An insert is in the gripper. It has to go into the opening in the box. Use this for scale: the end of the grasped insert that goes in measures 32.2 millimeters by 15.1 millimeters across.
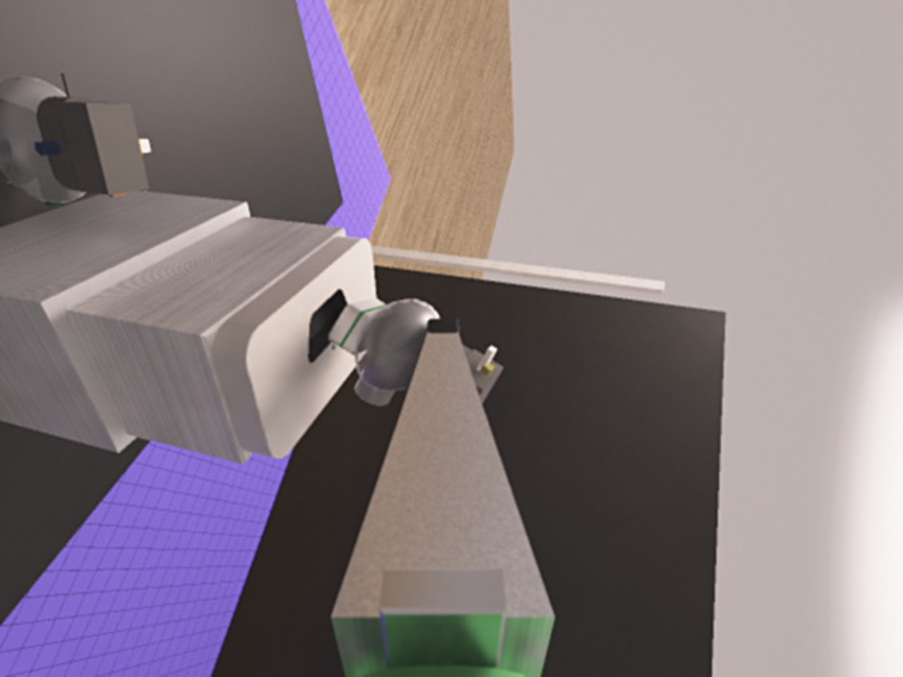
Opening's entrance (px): (329,321)
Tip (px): (354,316)
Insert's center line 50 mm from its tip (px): (459,382)
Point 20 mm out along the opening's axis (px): (376,329)
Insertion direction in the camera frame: [-0.96, -0.16, 0.24]
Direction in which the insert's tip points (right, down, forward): [-0.83, -0.52, 0.20]
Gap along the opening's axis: 8 mm
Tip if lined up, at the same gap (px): (347,324)
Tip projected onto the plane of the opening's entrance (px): (337,313)
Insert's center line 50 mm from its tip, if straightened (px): (476,335)
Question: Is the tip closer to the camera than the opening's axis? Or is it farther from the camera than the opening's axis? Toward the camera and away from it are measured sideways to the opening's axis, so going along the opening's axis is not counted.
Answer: Farther
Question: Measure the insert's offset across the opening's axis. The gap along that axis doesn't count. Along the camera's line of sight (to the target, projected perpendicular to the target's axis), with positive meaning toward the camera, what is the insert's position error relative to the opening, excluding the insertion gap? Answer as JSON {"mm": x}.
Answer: {"mm": -5}
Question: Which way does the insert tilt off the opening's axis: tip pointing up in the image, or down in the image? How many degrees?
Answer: Up, 22 deg
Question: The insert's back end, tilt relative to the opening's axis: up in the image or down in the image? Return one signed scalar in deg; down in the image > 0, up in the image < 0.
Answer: 22
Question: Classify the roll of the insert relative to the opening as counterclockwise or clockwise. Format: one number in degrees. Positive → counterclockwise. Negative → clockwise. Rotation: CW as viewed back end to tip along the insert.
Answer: -20
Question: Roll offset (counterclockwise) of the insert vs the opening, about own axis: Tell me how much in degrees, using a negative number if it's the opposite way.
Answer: -20
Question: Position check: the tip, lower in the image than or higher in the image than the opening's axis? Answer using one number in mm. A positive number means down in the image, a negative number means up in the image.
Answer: -4
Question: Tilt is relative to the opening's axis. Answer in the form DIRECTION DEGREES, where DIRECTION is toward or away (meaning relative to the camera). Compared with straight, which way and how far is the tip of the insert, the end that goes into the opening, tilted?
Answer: toward 2
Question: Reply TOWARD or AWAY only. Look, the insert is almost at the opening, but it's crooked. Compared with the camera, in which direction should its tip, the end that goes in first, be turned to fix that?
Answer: AWAY
